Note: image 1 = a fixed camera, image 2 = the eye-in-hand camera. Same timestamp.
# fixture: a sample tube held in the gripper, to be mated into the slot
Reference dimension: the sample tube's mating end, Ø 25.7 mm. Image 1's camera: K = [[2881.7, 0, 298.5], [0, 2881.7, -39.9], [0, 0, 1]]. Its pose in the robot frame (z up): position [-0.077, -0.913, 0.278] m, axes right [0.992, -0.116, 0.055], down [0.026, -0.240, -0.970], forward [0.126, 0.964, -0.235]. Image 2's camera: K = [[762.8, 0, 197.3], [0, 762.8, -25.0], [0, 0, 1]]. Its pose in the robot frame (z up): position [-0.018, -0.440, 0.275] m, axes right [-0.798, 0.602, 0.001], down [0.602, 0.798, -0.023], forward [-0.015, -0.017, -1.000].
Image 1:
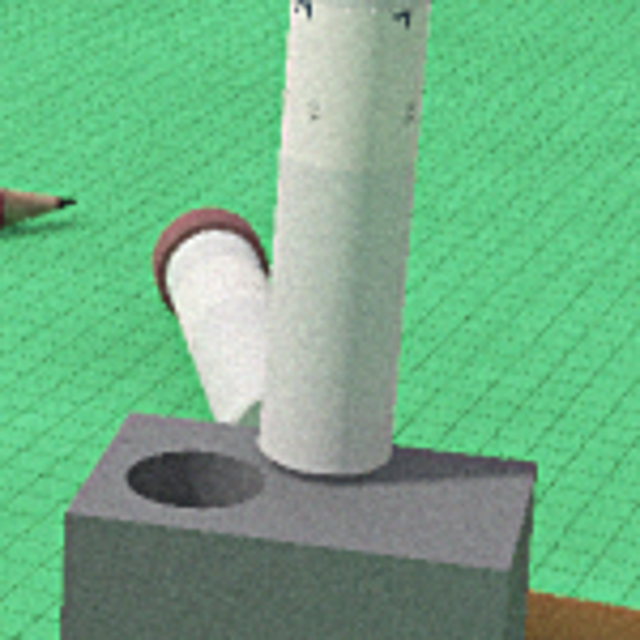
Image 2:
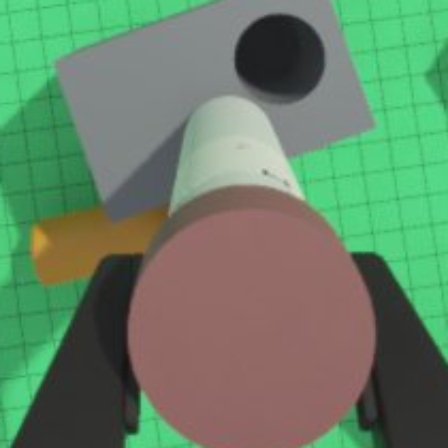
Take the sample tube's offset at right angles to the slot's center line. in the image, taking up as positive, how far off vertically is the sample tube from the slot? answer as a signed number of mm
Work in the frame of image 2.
-23.1 mm

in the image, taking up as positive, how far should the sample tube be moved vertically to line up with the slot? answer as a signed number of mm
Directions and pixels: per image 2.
+23.1 mm

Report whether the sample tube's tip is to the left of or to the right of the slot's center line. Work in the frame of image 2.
left

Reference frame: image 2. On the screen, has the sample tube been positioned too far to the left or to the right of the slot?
It has been positioned too far to the left.

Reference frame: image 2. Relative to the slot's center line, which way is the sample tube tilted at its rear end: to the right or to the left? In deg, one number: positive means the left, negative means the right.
1.1

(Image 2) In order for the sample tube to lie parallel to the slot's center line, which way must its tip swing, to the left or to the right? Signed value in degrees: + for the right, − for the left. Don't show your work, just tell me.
-1.1
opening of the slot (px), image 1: (195, 479)
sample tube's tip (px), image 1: (324, 451)
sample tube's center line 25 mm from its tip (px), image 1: (334, 329)
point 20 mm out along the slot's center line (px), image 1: (200, 379)
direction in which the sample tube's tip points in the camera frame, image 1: [-0.07, 0.97, 0.24]
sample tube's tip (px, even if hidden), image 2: (228, 140)
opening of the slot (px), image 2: (279, 59)
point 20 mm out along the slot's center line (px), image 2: (288, 65)
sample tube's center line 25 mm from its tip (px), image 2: (231, 160)
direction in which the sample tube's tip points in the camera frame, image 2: [0.02, 0.02, 1.00]
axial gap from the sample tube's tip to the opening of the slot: 1.6 mm
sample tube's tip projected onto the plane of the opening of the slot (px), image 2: (228, 139)
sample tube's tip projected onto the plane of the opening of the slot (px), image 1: (324, 459)
